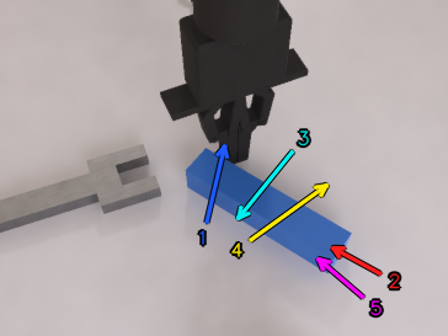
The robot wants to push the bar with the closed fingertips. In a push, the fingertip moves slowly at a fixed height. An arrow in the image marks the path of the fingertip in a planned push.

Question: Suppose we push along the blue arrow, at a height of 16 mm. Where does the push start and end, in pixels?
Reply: From (206, 221) to (224, 146)

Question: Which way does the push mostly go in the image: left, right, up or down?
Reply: up

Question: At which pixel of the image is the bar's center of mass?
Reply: (265, 209)

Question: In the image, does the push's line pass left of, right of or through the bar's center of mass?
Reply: Left of it

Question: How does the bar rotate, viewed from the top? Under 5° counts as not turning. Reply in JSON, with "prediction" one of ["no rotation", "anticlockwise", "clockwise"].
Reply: {"prediction": "clockwise"}
